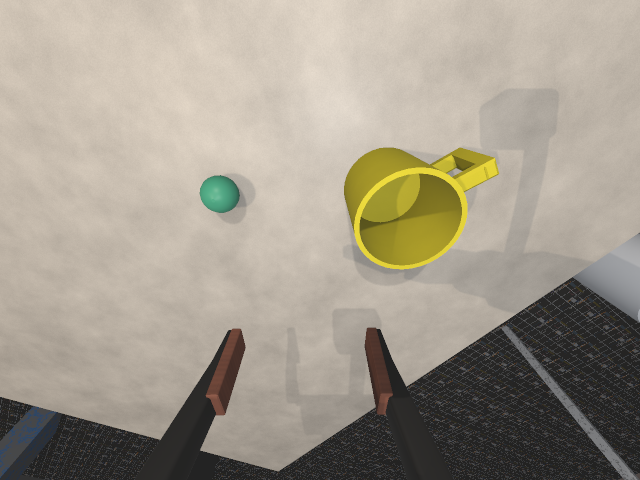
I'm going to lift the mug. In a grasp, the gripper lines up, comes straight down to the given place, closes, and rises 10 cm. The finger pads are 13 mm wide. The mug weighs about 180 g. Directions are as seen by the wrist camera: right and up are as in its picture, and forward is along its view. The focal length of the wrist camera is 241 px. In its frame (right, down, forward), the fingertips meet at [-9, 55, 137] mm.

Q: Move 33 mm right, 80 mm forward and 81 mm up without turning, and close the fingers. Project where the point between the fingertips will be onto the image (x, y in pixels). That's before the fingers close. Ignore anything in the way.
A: [347, 211]

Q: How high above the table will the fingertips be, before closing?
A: 18 mm

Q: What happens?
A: It's held firmly, and lifts cleanly.
